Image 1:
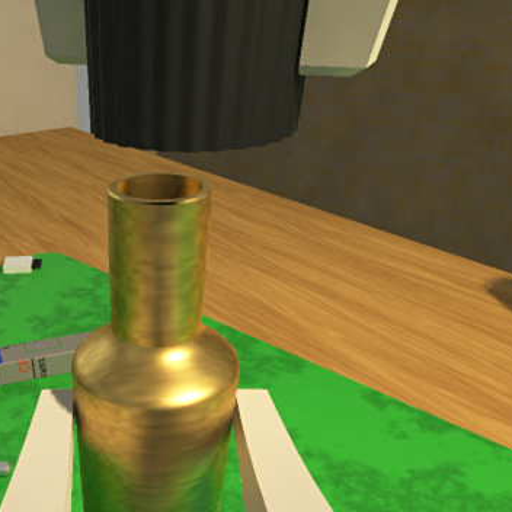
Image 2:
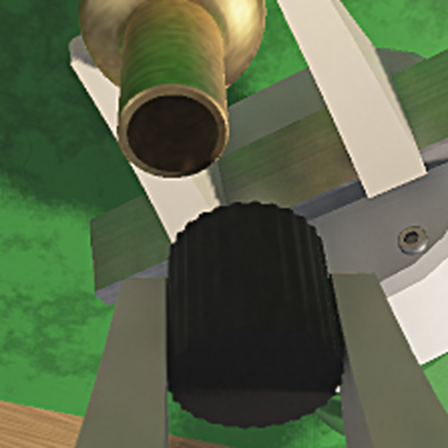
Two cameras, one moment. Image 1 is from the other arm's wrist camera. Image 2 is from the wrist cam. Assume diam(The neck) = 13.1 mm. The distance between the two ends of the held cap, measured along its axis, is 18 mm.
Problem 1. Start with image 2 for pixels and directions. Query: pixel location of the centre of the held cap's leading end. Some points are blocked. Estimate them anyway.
(245, 261)
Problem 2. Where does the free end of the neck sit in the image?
(172, 135)
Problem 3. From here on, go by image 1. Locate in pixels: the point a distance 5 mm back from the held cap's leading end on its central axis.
(195, 62)
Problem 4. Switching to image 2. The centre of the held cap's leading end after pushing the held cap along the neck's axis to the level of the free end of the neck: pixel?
(241, 210)
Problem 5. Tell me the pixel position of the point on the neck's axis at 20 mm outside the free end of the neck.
(173, 255)
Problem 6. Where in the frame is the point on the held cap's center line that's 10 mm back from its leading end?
(250, 324)
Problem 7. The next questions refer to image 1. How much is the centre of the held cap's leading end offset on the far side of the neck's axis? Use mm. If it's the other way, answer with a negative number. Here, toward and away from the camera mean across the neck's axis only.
-14.1
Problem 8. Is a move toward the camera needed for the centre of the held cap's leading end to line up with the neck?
No
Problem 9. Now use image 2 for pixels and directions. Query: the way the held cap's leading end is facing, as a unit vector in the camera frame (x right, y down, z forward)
[0.00, -0.79, 0.61]
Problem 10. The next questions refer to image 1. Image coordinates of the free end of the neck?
(159, 185)
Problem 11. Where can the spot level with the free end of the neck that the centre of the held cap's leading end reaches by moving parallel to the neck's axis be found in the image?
(186, 226)
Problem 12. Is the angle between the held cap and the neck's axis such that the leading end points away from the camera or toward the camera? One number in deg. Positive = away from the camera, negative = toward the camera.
0
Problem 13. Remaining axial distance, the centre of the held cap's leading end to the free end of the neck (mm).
9.2 mm
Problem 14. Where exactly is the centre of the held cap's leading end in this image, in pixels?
(191, 127)
